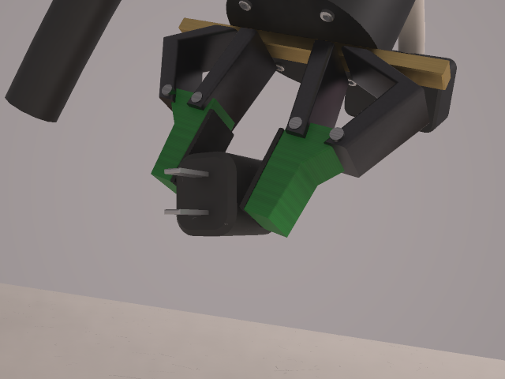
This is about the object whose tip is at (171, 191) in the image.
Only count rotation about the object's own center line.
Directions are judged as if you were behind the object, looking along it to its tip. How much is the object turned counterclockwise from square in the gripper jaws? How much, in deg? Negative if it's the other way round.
-19
